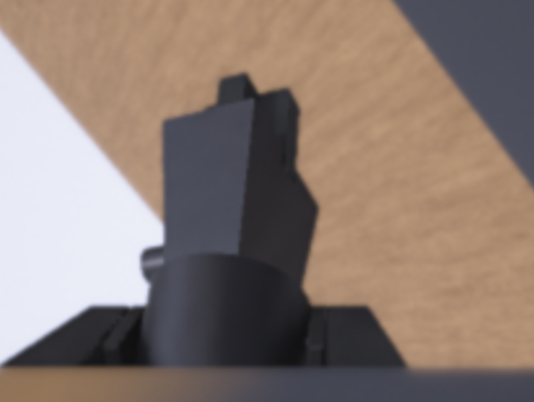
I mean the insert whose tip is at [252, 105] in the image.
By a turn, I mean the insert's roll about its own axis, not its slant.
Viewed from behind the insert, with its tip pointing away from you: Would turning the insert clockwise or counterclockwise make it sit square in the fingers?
clockwise
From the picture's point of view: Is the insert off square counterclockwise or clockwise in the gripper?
counterclockwise
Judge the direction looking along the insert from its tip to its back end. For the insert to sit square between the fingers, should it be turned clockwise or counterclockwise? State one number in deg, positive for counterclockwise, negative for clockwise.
+20
